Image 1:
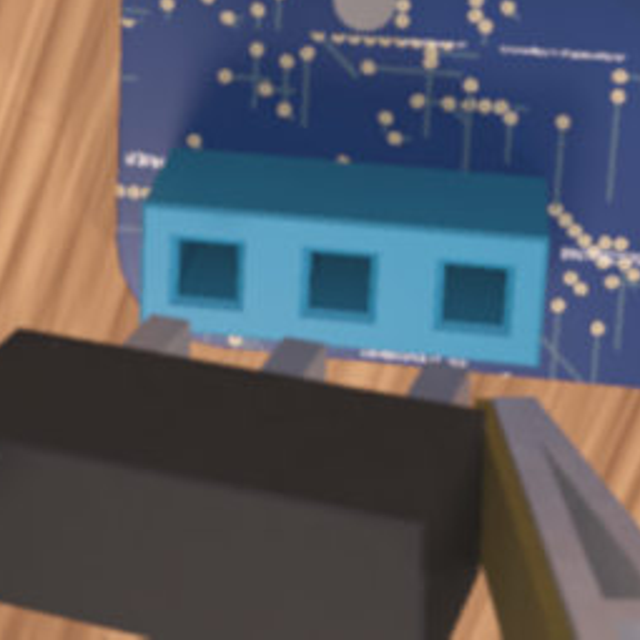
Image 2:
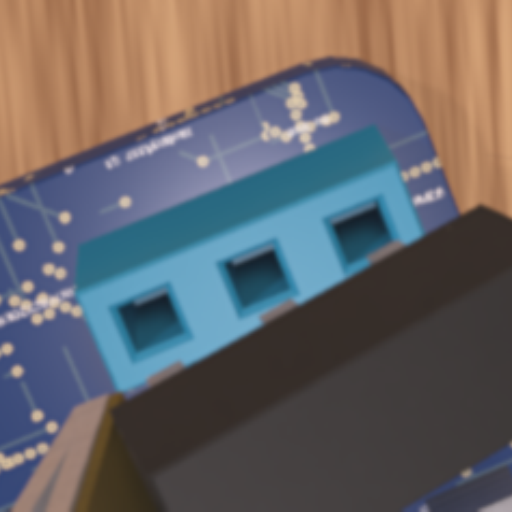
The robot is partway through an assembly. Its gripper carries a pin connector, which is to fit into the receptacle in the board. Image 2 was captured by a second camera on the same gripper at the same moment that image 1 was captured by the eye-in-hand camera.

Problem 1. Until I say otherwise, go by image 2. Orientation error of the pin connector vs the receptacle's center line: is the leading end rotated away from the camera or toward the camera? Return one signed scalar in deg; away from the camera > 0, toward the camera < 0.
3.7

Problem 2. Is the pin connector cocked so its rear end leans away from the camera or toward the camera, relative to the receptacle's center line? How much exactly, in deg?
3.7° toward

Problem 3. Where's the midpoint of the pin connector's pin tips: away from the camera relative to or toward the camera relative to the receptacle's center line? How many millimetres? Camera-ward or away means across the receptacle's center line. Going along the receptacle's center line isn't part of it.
0.6 mm toward

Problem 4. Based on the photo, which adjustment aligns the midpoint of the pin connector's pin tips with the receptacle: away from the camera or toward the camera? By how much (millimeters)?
0.6 mm away

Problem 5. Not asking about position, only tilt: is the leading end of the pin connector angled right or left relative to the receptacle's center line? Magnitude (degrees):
12.3° left

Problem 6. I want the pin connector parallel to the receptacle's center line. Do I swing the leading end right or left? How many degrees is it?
12.3° right

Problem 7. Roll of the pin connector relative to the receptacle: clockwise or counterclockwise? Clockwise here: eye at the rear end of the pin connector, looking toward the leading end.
counterclockwise

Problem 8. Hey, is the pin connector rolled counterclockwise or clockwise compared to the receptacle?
counterclockwise
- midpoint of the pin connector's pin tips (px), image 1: (305,359)
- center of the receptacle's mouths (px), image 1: (338,285)
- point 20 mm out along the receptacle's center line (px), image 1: (316,384)
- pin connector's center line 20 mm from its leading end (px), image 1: (216,477)
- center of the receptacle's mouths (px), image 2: (258,278)
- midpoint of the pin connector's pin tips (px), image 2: (282,323)
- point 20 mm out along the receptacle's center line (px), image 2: (274,353)
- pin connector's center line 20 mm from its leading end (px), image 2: (349,383)
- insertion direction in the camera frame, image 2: [-0.14, -0.14, 0.98]
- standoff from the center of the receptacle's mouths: 14.9 mm
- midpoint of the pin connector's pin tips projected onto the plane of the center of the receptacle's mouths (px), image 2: (269,270)
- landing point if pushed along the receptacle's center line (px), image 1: (323,287)
